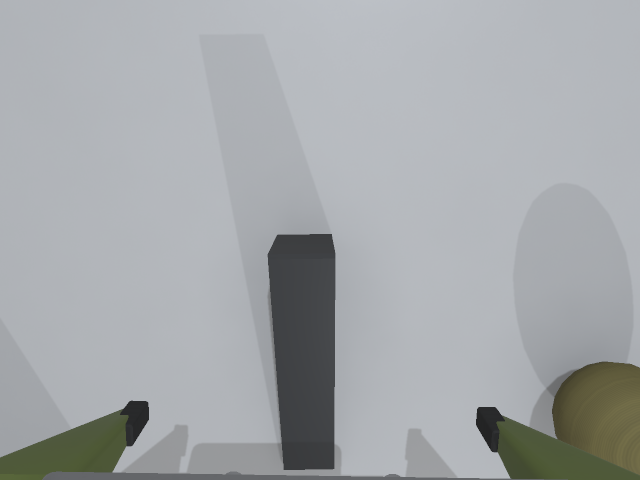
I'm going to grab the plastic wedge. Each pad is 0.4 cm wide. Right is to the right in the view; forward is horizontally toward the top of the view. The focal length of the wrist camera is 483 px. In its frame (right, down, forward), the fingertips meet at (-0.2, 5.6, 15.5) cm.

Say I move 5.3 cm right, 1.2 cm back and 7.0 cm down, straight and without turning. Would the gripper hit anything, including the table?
Yes.

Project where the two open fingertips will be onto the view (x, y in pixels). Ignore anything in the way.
(316, 355) and (539, 359)

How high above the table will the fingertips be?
1.0 cm
